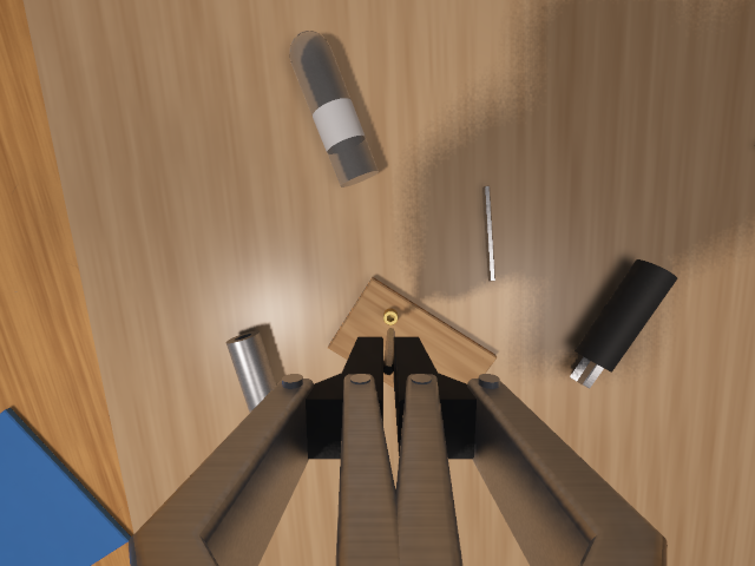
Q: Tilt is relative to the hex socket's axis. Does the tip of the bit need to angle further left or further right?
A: Further left

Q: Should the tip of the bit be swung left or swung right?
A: It should be swung left.

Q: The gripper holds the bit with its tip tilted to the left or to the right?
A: The tip is tilted to the right.

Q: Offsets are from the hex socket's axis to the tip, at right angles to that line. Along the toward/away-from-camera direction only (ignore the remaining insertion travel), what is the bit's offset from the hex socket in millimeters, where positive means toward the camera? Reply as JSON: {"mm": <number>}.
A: {"mm": -2.6}

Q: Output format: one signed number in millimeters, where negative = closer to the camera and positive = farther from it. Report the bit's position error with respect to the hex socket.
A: 2.6

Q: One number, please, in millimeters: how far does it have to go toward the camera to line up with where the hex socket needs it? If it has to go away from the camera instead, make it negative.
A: +2.6 mm

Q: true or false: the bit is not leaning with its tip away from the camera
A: false

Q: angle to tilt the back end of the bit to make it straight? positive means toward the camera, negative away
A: -2°
